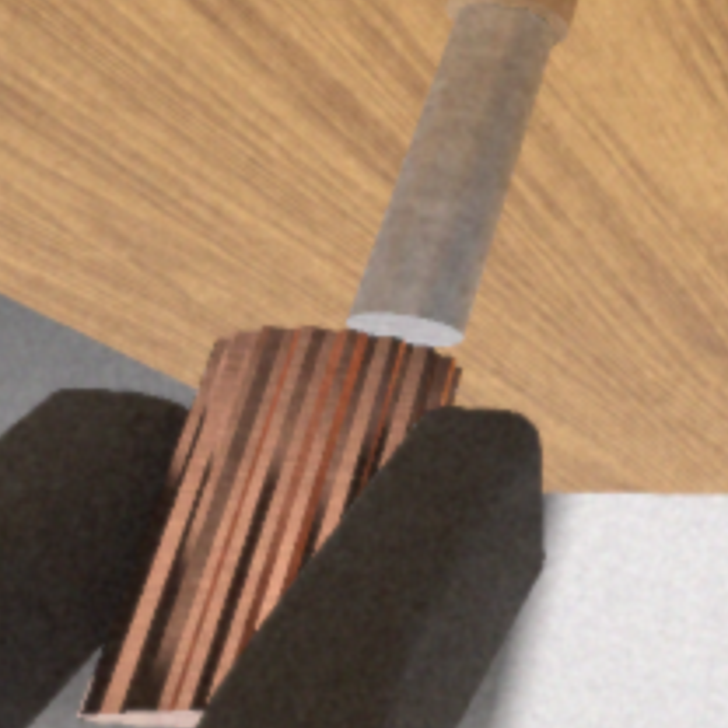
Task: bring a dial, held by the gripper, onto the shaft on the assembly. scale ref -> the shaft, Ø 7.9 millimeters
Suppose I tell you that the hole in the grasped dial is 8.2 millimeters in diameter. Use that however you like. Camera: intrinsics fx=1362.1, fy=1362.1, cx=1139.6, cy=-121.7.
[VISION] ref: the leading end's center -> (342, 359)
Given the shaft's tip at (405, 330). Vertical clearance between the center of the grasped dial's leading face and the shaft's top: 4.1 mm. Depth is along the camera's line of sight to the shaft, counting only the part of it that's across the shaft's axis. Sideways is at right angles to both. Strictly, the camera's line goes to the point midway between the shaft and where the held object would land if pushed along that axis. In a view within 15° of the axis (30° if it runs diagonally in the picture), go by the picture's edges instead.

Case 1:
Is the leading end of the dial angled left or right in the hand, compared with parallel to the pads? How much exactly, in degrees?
Left, 2.6°
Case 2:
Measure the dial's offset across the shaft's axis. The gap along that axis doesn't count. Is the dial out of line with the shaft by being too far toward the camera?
Yes
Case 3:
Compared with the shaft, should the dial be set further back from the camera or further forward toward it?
Further back
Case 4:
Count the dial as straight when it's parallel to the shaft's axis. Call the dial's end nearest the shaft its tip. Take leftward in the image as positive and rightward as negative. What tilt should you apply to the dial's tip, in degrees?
-2.2°
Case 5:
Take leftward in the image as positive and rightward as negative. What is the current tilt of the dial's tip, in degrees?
2.2°
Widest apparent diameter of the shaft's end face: 118 px
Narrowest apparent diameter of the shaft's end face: 30 px
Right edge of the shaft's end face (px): (462, 339)
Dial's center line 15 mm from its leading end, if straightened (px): (252, 611)
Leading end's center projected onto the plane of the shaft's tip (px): (363, 298)
